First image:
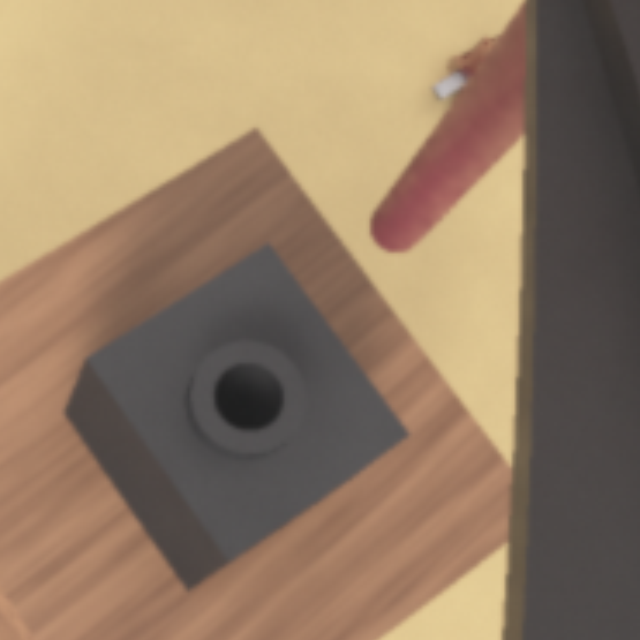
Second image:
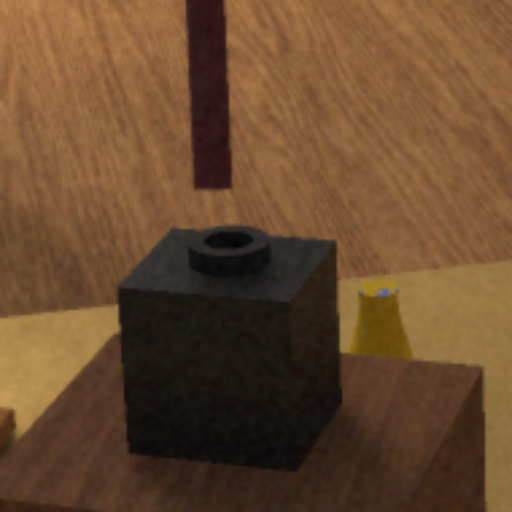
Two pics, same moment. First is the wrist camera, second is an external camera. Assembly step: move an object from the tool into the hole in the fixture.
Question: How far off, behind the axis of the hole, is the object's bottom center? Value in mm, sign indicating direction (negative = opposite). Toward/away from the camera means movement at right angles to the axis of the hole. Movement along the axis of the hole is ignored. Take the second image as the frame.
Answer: -24.1

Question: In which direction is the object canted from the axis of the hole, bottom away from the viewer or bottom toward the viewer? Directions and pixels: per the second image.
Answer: toward

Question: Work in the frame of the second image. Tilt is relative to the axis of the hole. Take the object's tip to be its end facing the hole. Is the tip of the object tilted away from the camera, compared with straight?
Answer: No

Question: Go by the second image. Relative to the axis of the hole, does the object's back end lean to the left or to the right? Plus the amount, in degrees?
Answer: right, 1°
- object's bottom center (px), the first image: (396, 226)
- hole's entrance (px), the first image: (248, 396)
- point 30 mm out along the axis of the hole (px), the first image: (297, 338)
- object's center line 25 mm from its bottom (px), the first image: (425, 192)
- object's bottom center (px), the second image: (213, 187)
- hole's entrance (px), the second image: (228, 240)
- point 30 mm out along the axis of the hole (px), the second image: (220, 92)
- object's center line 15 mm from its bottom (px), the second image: (209, 105)
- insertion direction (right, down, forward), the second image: [0.06, 0.94, 0.34]
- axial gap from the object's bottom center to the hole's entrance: 19.8 mm
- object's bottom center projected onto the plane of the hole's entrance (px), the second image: (218, 289)
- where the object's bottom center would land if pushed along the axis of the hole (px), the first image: (358, 272)
